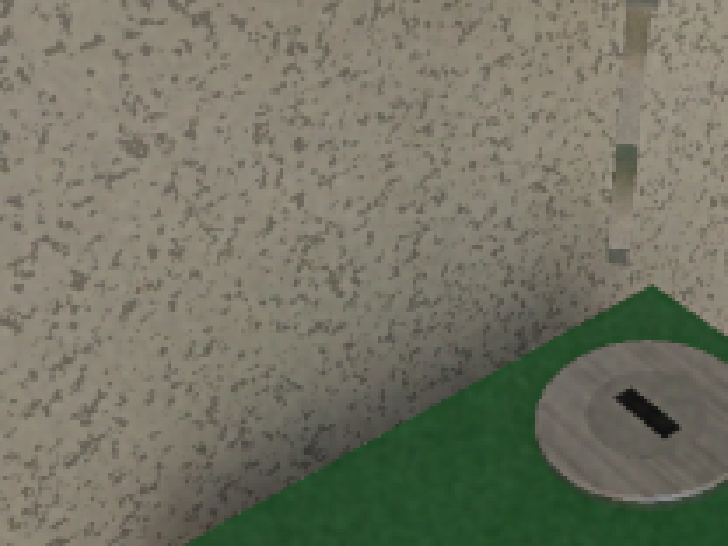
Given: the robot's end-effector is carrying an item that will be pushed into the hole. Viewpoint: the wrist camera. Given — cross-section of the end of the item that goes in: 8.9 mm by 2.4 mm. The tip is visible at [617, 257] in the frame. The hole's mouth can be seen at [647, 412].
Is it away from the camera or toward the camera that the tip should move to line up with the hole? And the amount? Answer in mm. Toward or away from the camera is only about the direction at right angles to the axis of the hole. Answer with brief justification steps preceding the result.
Tip at [617, 257], hole at [647, 412]
Gap along the axis ≈ 23.0 mm
Pushed straight in, it lands at [619, 412]
Its miss has a component of 0.6 px away from the camera
Scale that way ≈ 5.82 px/mm
Offset = 0.6 / 5.82 = 0.1 mm
Answer: toward, 0.1 mm
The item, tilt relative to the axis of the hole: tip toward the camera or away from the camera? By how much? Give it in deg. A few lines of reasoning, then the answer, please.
If it were straight, the item would be seen about 54° from end-on
It's seen about 58° from end-on
Its rear end leans 58 - 54 = 4° away from the camera, so its tip points toward the camera
Answer: toward, 4°
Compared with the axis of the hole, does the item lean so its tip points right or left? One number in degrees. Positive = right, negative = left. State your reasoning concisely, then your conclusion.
Tip at [617, 257]
20 mm back along its center line: [630, 100]
If it were straight, that would be at [615, 106]
The difference has a component of 15.5 px right
At about 9.13 px/mm, that's 15.5 / 9.13 = 1.7 mm
Its rear end leans asin(1.7 / 20) = 5° that way, so its tip points left
Answer: -5
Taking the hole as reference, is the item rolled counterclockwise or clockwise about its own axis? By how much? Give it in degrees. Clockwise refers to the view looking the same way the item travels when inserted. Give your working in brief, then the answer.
Across its tip, its midline runs from [607, 256] to [627, 258]
Matched to the hole, that would run from [609, 260] to [625, 254]
So it's rolled about 42° clockwise
Answer: clockwise, 42°
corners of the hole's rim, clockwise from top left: [613, 397], [631, 386], [683, 427], [664, 439]
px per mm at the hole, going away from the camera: 5.8
